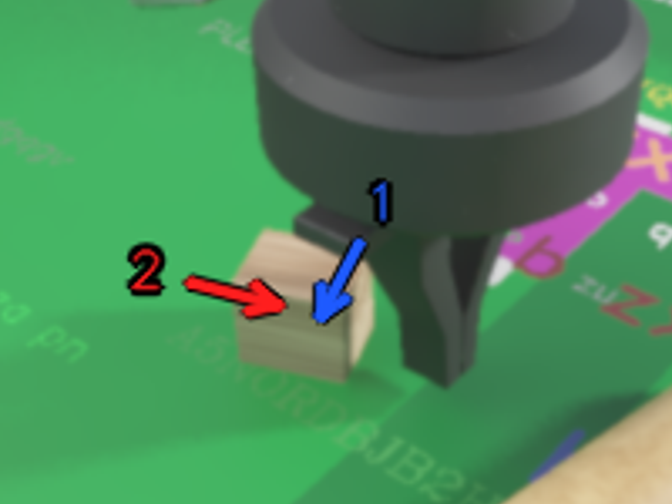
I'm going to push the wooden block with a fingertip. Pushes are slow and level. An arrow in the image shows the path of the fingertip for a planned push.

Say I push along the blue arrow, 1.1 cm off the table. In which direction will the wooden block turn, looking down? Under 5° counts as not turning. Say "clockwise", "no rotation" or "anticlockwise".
clockwise

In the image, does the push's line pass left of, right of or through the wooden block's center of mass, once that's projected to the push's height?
Right of it

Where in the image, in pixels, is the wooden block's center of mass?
(304, 306)
